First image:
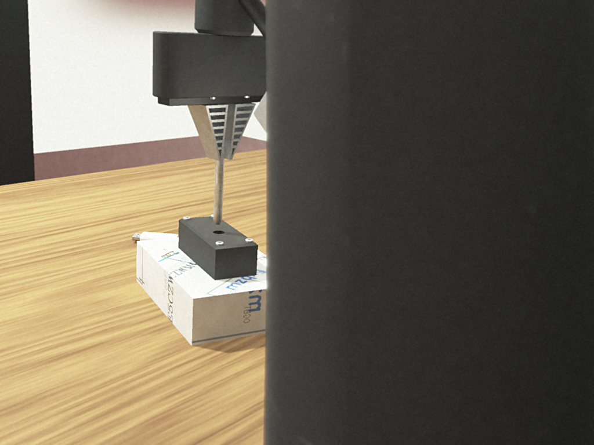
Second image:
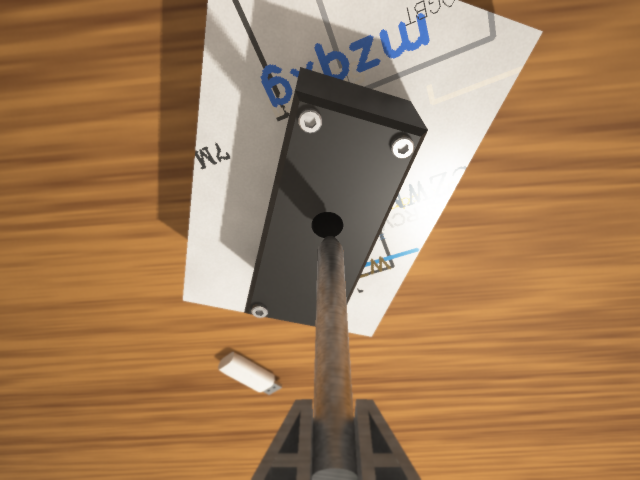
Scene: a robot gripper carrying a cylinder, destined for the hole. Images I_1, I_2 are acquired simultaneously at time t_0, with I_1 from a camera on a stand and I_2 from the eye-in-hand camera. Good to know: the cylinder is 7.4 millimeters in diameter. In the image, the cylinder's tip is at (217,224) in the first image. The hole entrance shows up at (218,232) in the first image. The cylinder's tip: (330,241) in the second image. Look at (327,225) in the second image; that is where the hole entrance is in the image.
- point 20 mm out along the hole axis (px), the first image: (219,208)
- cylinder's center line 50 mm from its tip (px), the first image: (219,164)
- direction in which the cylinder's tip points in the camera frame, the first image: [-0.07, 0.96, 0.28]
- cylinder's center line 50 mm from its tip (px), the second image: (333,397)
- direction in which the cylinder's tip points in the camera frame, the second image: [0.00, -0.61, 0.79]
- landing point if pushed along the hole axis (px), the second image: (329,228)
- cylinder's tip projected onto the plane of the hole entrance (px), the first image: (217,232)
